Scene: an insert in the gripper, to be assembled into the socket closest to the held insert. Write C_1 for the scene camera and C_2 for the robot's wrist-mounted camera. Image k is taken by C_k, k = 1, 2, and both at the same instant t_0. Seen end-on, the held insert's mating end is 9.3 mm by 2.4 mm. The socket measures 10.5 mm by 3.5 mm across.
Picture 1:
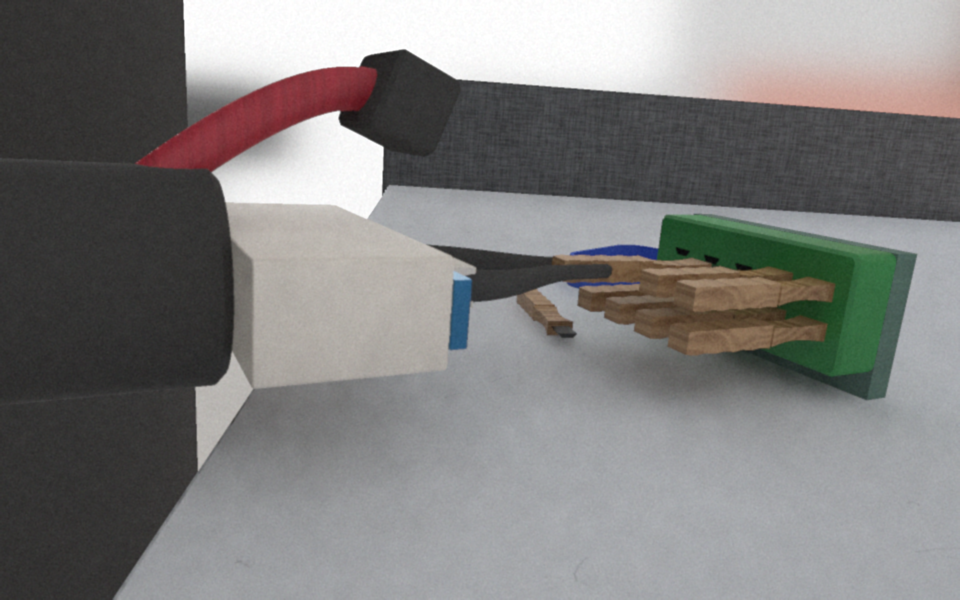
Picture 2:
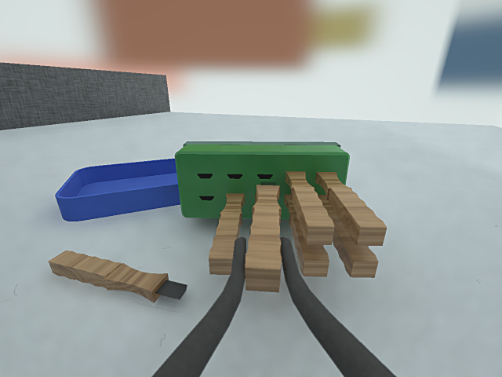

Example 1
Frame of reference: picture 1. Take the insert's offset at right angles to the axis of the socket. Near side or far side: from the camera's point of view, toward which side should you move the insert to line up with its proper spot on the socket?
Far side
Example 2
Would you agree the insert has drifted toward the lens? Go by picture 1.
Yes
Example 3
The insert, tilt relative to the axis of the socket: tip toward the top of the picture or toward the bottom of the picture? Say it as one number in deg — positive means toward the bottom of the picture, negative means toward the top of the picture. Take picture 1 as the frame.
2
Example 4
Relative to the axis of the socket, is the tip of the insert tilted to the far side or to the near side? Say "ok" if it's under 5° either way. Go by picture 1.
ok
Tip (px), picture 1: [723, 269]
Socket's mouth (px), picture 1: [743, 268]
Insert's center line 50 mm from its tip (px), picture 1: [627, 268]
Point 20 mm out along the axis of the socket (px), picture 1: [709, 269]
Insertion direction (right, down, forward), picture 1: [0.90, -0.05, 0.44]
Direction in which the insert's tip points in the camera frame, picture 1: [0.92, -0.02, 0.39]
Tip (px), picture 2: [268, 183]
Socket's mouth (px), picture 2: [264, 176]
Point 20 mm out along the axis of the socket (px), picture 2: [265, 187]
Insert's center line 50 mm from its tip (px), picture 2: [265, 224]
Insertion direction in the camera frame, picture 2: [0.03, -0.38, 0.93]
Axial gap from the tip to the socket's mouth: 1.39 cm
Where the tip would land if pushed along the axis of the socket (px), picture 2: [267, 176]
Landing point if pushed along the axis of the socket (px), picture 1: [746, 268]
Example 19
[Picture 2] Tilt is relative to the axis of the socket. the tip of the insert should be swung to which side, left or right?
left
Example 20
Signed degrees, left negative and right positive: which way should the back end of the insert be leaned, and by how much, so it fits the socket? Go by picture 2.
+3°
